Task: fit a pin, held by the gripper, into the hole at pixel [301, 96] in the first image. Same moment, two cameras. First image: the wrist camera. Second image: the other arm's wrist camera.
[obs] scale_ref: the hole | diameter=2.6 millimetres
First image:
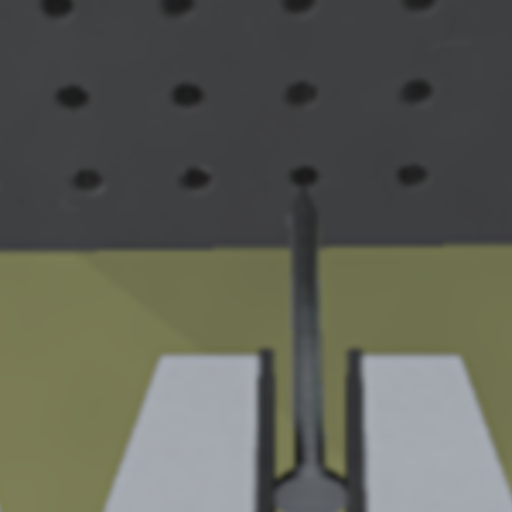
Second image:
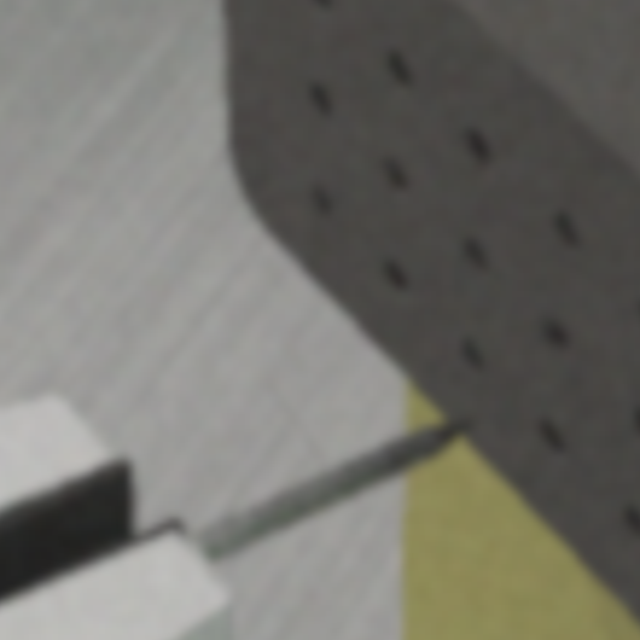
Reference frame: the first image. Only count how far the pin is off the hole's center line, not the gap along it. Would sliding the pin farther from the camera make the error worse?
Yes
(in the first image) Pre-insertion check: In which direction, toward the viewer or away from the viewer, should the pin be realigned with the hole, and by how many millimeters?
Toward the viewer, 4 mm
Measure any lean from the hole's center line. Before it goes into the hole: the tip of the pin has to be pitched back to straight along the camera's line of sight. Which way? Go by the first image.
Toward the lens
